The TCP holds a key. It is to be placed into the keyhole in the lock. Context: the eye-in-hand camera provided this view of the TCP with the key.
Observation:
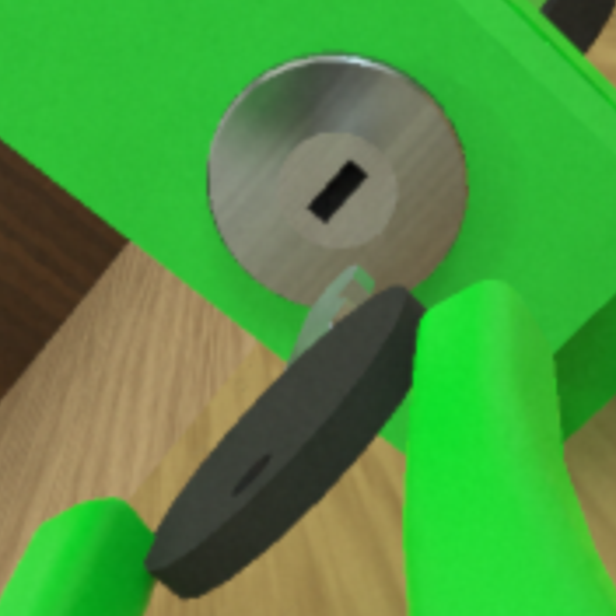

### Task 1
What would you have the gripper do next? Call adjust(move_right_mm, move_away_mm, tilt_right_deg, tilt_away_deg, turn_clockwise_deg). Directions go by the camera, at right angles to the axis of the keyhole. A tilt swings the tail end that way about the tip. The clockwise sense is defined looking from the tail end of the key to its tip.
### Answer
adjust(-2.1, -1.5, 5, 3, -3)
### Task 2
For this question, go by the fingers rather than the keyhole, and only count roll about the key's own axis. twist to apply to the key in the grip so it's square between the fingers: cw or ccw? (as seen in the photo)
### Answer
cw
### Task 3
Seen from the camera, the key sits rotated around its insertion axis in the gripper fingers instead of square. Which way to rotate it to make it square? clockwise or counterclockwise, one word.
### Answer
clockwise
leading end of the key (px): (347, 284)
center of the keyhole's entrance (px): (337, 191)
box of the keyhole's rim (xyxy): [305, 157, 369, 224]
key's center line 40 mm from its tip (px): (277, 470)
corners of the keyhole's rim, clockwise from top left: (349, 157), (369, 175), (325, 224), (305, 207)
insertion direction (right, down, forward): [-0.02, -0.53, 0.85]
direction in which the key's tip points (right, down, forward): [0.06, -0.48, 0.87]
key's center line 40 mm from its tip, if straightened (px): (324, 499)
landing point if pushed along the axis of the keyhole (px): (355, 207)
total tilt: 6 degrees
